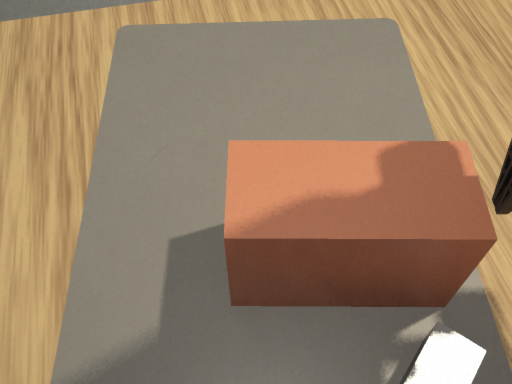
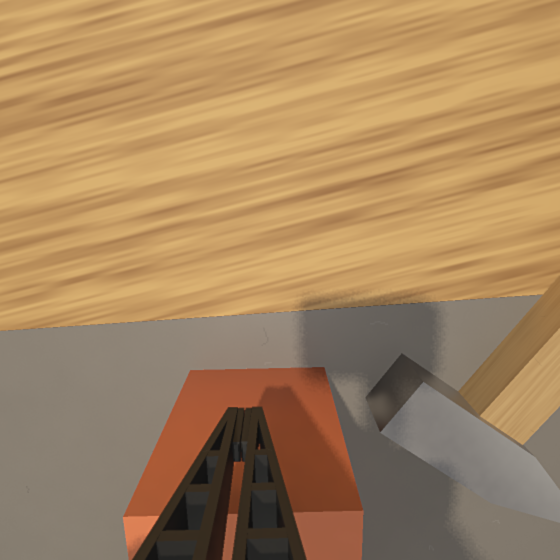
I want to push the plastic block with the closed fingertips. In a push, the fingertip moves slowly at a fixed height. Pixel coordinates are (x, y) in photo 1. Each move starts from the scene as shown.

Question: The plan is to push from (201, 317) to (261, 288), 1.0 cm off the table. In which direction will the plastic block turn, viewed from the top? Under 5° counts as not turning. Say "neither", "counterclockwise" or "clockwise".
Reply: neither

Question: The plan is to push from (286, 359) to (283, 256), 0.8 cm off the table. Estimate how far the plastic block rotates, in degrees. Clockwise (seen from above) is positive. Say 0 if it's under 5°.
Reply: 32

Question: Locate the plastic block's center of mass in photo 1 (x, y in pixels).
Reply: (342, 228)

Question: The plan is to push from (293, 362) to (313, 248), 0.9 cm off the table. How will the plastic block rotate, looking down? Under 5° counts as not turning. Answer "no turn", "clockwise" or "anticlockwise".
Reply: clockwise

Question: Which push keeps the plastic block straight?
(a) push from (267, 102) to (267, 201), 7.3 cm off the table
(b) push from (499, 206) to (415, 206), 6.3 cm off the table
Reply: (b)
